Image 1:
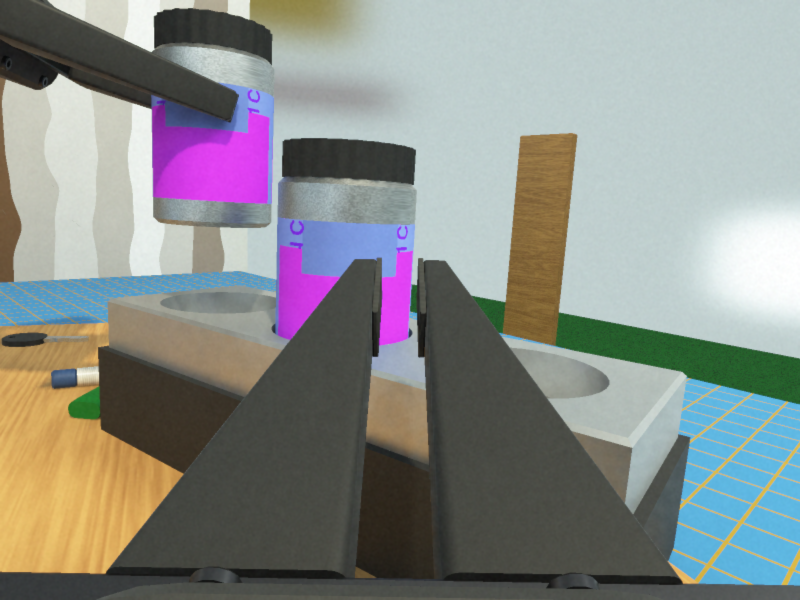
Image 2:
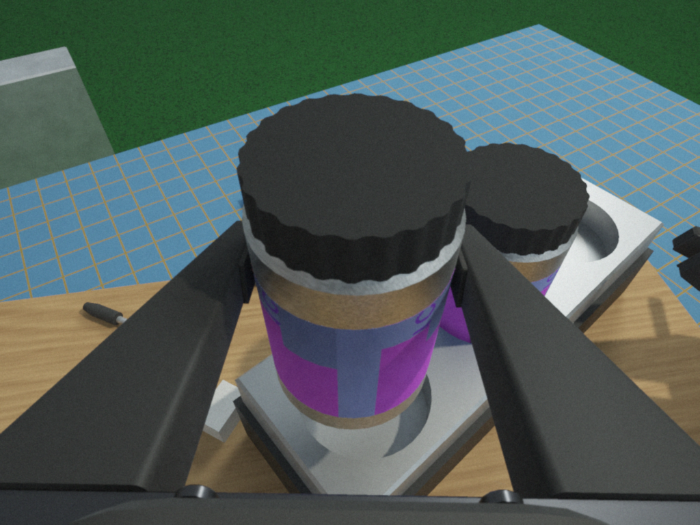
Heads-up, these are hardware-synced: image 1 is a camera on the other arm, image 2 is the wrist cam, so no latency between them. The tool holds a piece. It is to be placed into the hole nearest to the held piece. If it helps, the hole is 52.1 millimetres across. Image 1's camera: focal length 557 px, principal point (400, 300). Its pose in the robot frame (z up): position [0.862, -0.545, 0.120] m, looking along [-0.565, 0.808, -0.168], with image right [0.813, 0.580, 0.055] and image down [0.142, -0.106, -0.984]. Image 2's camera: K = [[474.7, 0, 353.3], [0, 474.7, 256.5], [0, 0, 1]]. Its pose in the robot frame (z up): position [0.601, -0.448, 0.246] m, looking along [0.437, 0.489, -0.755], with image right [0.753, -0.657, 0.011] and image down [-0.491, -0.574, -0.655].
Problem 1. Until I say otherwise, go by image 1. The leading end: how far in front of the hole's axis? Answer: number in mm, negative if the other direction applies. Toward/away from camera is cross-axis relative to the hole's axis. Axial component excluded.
-5.5
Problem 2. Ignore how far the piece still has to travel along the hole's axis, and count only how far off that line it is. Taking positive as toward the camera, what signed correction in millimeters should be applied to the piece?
+5.5 mm
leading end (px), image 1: (214, 224)
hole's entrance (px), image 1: (223, 301)
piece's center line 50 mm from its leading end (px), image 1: (214, 105)
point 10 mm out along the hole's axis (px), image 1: (223, 279)
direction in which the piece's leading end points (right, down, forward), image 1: [-0.06, 0.98, 0.17]
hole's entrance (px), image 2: (364, 390)
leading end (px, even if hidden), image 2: (351, 357)
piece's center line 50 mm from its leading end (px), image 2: (353, 257)
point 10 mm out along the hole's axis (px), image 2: (365, 378)
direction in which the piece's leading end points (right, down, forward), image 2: [-0.01, 0.66, 0.75]
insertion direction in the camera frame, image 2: [-0.01, 0.66, 0.76]
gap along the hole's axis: 33.7 mm
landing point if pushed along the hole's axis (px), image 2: (350, 401)
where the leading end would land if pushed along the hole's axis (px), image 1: (214, 299)
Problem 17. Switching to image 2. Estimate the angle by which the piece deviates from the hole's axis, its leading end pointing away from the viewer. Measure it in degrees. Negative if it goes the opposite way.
0
